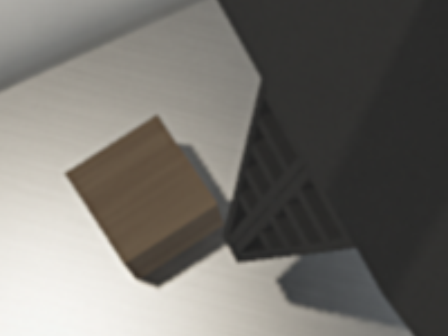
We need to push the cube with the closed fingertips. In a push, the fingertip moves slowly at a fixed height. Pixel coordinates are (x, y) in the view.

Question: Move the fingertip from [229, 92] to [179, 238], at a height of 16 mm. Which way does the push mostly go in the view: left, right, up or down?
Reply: down

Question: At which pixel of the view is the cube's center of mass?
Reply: [146, 199]

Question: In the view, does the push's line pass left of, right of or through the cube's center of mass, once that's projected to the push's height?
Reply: Right of it

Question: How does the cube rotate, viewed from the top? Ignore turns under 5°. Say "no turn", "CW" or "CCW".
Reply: CW
